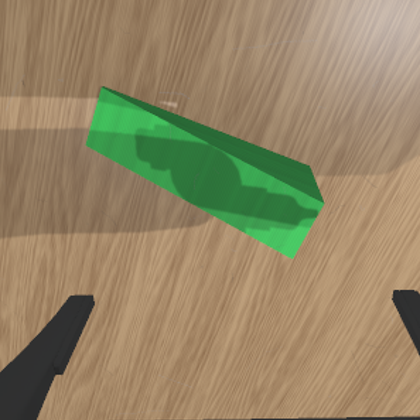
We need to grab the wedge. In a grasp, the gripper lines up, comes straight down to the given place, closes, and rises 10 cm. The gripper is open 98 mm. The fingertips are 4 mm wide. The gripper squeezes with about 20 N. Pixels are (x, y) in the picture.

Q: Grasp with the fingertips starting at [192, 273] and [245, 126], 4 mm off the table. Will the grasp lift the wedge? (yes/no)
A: yes
